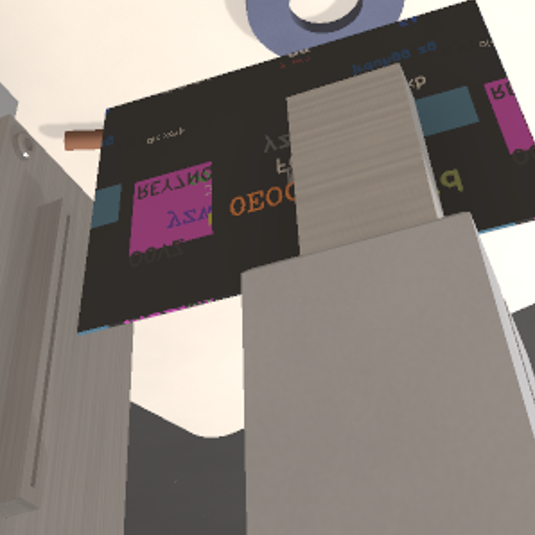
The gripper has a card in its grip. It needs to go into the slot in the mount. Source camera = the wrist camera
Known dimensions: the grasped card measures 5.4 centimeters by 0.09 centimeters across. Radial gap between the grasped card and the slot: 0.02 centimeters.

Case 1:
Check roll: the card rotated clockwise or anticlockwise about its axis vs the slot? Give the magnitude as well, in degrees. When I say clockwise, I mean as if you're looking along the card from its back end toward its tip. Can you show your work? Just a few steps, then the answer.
Across its tip, its midline runs from (78, 327) to (105, 114)
Matched to the slot, that would run from (77, 326) to (106, 115)
So it's rolled about 1° anticlockwise
Answer: Anticlockwise, 1°
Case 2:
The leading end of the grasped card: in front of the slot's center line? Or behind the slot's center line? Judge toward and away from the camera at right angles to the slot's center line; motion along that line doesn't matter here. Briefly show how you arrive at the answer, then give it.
Tip at (93, 208), slot at (53, 330)
Gap along the axis ≈ 10.0 mm
Pushed straight in, it lands at (51, 223)
Its miss has a component of 25.4 px away from the viewer
Scale that way ≈ 2.74 px/mm
Offset = 25.4 / 2.74 = 9.3 mm
Answer: Behind
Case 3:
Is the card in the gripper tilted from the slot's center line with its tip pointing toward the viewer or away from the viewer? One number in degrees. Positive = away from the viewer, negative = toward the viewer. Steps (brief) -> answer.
If it were straight, the card would be seen about 63° from end-on
It's seen about 65° from end-on
Its back end leans 65 - 63 = 2° away from the viewer, so its tip points toward the viewer
Answer: -2
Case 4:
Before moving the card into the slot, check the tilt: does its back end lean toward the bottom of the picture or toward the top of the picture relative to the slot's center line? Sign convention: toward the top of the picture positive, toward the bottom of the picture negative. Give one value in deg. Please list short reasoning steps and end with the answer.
Tip at (93, 208)
50 mm back along its center line: (328, 142)
If it were straight, that would be at (320, 124)
The difference has a component of 19.3 px toward the bottom of the picture
At about 5.28 px/mm, that's 19.3 / 5.28 = 3.7 mm
Its back end leans asin(3.7 / 50) = 4° that way, so its tip points toward the top of the picture
Answer: -4
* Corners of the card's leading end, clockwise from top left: (104, 113), (106, 116), (79, 328), (77, 326)
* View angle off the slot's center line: 59°
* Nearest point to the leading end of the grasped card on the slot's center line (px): (99, 315)
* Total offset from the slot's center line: 21.5 mm
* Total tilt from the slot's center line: 5°
